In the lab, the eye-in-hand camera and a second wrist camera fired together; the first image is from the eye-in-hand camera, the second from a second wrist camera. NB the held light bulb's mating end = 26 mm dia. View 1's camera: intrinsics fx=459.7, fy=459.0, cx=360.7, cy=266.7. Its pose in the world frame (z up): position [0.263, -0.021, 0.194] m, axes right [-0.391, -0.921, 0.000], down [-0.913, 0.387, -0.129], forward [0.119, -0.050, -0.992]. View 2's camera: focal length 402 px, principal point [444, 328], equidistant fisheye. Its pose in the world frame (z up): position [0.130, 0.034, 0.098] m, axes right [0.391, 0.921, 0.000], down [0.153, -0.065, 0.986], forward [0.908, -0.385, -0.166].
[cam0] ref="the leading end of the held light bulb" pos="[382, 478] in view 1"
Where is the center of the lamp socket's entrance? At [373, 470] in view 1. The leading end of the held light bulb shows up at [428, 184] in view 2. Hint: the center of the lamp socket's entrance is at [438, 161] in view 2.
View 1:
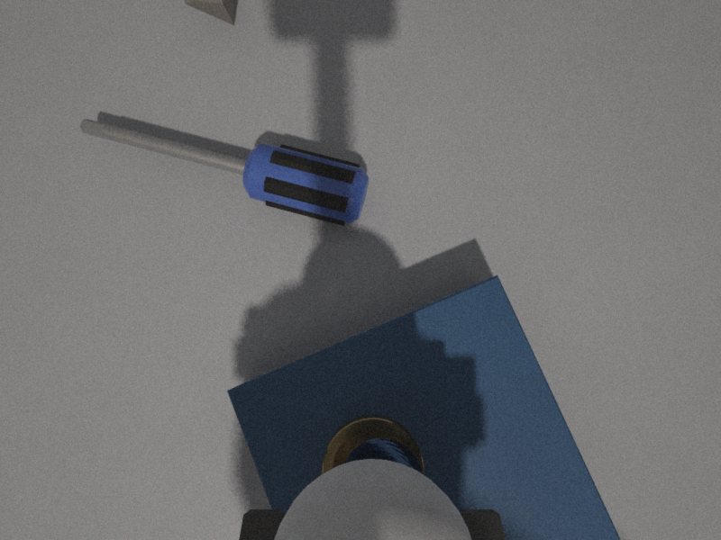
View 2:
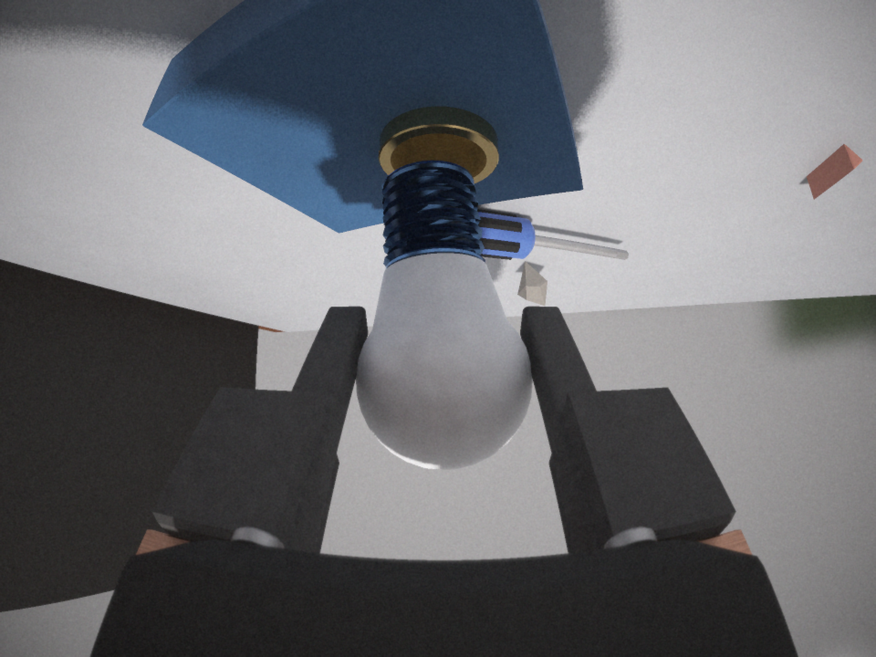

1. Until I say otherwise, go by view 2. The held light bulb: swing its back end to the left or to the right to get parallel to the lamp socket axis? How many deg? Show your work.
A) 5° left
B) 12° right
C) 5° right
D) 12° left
Leading end at [428, 184]
50 mm back along its center line: [443, 368]
If it were straight, that would be at [426, 369]
The difference has a component of 16.7 px to the right
At about 4.17 px/mm, that's 16.7 / 4.17 = 4.0 mm
Its back end leans asin(4.0 / 50) = 5° that way, so its leading end points to the left
=> A

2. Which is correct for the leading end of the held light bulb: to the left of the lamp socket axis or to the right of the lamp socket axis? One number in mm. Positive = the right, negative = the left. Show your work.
Leading end at [428, 184], lamp socket at [438, 161]
Gap along the axis ≈ 7.4 mm
Pushed straight in, it lands at [428, 162]
Its miss has a component of 9.8 px to the left
Scale that way ≈ 3.56 px/mm
Offset = 9.8 / 3.56 = 2.8 mm
=> -2.8

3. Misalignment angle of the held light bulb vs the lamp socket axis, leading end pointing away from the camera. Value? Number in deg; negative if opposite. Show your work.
If it were straight, the held light bulb would be seen about 60° from end-on
It's seen about 58° from end-on
Its back end leans 60 - 58 = 2° nearer to the camera, so its leading end points further from the camera
=> 2

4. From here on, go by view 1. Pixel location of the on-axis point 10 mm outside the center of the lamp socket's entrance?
[374, 480]

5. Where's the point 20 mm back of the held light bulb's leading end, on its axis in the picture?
[379, 504]

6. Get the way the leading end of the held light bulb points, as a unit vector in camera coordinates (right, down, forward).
[0.08, 0.10, 0.99]

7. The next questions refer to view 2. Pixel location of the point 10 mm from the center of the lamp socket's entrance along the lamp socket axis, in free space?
[438, 192]

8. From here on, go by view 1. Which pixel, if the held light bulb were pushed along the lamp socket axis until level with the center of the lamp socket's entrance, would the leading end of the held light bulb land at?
[381, 470]

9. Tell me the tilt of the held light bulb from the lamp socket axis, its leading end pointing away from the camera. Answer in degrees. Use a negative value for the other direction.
-1
